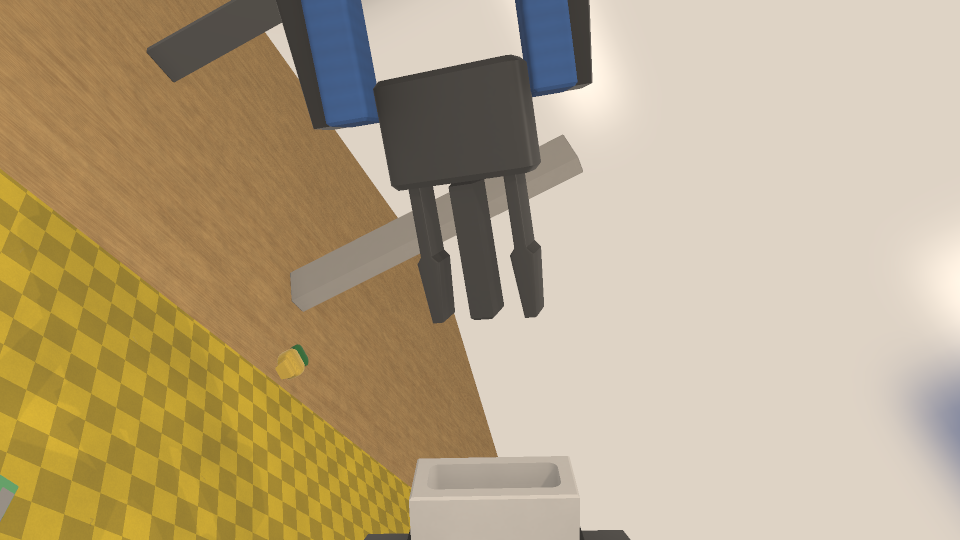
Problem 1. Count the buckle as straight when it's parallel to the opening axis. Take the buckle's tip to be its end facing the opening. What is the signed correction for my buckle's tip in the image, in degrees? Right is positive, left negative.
-8°
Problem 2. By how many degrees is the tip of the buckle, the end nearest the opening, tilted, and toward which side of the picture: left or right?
8° to the right
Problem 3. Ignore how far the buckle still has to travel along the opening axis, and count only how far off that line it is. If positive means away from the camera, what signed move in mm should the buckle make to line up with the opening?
-8.2 mm
